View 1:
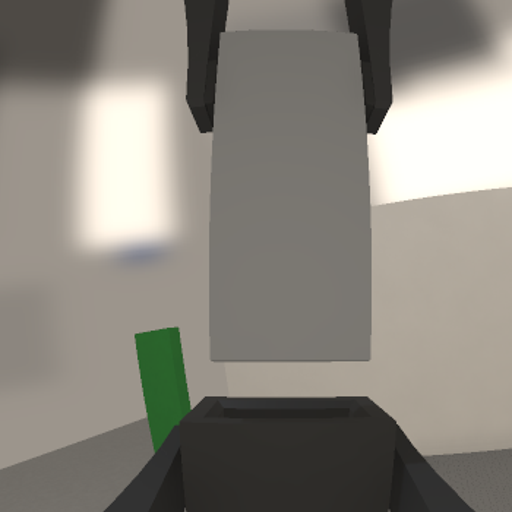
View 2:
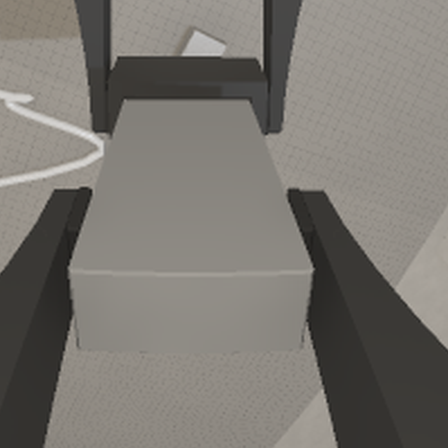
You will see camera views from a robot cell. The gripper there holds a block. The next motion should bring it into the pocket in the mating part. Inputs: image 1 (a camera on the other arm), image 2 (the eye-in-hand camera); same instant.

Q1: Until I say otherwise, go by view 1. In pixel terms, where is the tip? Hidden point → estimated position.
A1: [289, 356]
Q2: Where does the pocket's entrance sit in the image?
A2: [287, 408]
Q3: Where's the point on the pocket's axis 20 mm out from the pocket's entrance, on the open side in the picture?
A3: [287, 330]
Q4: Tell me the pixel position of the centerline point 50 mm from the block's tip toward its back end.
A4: [289, 151]
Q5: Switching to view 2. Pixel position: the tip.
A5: [186, 126]
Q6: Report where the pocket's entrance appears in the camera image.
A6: [187, 127]
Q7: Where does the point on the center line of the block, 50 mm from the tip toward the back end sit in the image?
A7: [188, 208]
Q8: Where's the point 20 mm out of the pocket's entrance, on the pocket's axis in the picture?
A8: [188, 155]
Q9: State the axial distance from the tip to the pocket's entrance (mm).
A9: 13.9 mm
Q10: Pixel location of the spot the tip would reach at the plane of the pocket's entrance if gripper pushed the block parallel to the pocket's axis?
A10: [186, 108]
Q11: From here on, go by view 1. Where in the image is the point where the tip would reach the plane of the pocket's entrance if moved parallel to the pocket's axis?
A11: [289, 414]
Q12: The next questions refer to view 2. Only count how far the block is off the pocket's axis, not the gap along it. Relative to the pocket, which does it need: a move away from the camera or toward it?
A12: away
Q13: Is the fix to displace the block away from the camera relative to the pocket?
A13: Yes
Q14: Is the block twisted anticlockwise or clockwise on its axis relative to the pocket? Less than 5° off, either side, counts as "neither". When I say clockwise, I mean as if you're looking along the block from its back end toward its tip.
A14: neither
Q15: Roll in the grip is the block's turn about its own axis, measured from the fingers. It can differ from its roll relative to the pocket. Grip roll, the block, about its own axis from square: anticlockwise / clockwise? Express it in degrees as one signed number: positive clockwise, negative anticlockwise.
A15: 0
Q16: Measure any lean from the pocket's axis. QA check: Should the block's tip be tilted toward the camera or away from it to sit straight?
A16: The tip should be tilted 3° toward the camera.
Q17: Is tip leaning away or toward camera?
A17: away
